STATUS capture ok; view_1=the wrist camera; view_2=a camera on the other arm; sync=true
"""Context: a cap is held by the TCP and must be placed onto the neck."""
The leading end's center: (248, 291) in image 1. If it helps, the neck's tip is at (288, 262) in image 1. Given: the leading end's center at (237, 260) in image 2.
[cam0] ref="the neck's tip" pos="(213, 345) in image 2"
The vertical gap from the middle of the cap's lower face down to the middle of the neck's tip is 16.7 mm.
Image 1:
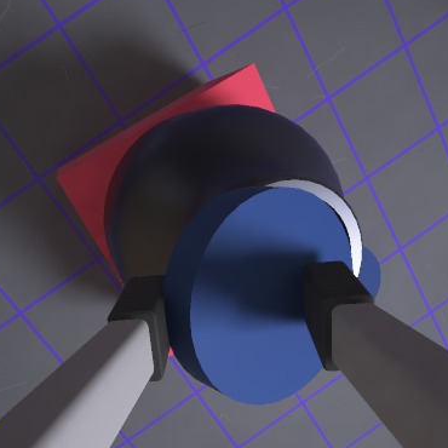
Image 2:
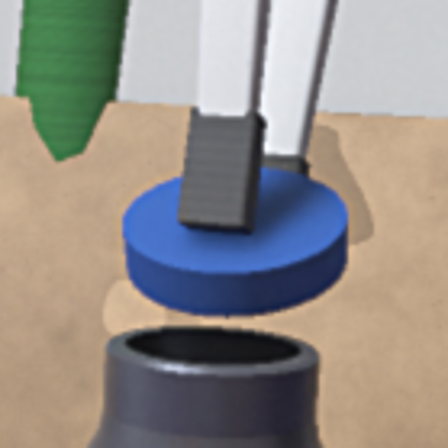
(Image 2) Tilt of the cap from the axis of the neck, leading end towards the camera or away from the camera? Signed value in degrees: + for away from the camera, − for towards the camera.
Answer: 21
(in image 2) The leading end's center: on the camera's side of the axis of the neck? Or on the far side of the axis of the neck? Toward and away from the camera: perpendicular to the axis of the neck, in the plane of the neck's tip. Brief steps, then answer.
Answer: Image 2: leading end at (237, 260), neck at (213, 345)
Image 1: leading end at (248, 291), neck at (288, 262)
Let g be the gap along the axis, d the offset away from image 2's camera, and s the offset to the right in image 2
s ≈ 4.5 mm
In image 2 it looks 19.9 mm out along the axis: 0.98 g + 0.21 d = 19.9
In image 1 it looks 10.9 mm across the axis (down is positive): 0.79 d - 0.62 s = 10.9
Solving: g = 16.6 mm, d = 17.3 mm
Answer: Far side
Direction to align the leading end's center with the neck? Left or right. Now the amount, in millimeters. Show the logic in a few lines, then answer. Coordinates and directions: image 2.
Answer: Leading end at (237, 260), neck at (213, 345)
Gap along the axis ≈ 16.7 mm
Pushed straight on, it lands at (233, 331)
Its miss has a component of 19.6 px right
Scale that way ≈ 4.39 px/mm
Offset = 19.6 / 4.39 = 4.5 mm
Answer: Left, 4.5 mm
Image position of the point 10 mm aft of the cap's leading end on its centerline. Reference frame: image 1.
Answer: (276, 298)
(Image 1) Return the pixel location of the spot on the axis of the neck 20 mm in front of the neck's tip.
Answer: (320, 279)
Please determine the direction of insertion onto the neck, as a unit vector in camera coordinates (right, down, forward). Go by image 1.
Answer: [-0.21, -0.29, 0.93]
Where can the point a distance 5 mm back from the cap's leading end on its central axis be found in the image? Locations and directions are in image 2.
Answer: (236, 241)
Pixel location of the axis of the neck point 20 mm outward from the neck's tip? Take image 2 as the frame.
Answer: (217, 256)
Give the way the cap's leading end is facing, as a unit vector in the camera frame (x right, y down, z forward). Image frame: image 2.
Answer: [0.03, 0.83, 0.56]
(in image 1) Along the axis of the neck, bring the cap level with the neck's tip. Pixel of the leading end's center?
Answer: (228, 275)
